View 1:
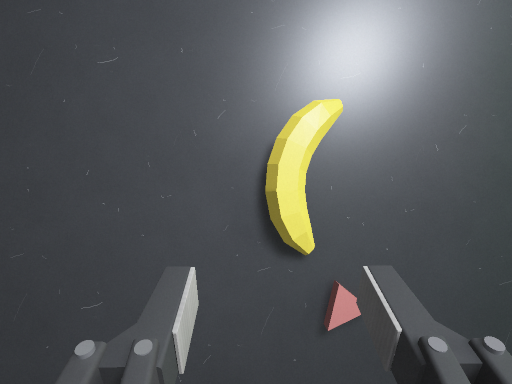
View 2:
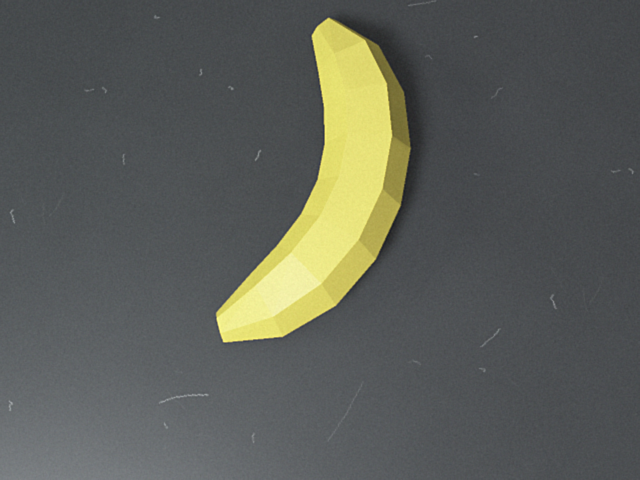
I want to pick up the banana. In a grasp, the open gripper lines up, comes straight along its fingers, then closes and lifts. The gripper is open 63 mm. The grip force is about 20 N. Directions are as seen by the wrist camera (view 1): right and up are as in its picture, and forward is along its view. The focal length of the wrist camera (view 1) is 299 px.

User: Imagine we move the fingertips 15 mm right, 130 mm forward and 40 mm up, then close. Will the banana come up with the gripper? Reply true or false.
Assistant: true

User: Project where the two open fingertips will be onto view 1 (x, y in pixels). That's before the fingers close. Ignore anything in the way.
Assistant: [246, 187] and [322, 187]
